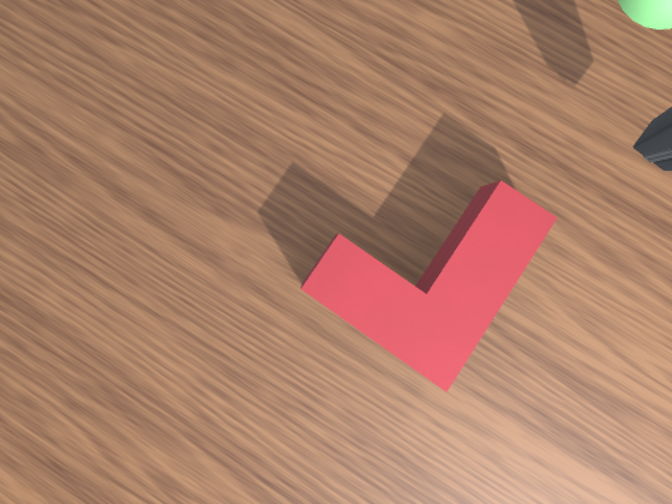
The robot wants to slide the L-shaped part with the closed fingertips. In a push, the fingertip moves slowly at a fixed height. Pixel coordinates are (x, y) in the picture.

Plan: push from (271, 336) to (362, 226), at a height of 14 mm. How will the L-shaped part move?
It slides, and turns clockwise by about 35° (seen from above).
